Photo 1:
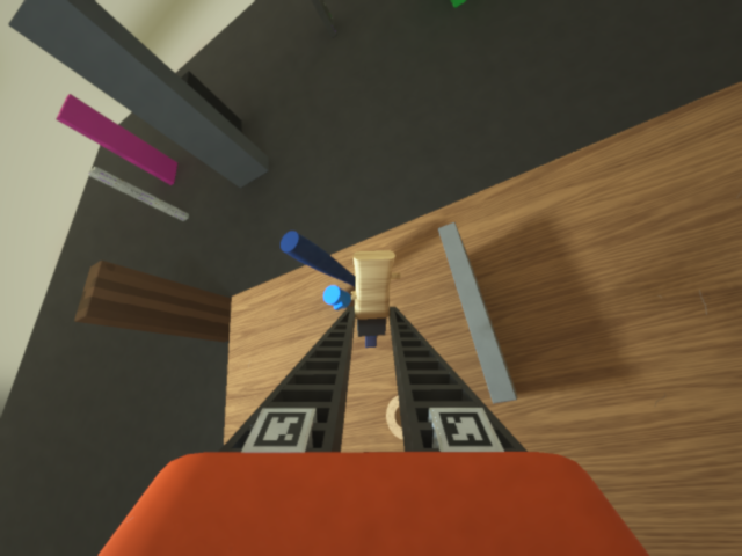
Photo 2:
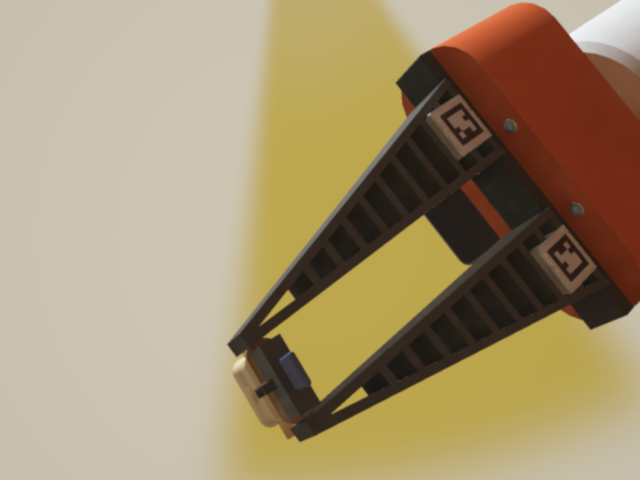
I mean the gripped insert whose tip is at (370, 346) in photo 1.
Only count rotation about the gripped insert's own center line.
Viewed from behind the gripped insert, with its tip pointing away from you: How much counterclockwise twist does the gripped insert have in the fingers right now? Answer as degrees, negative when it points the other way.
7
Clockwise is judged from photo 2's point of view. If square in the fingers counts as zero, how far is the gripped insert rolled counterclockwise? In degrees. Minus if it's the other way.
-7
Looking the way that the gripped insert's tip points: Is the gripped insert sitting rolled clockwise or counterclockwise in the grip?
Counterclockwise
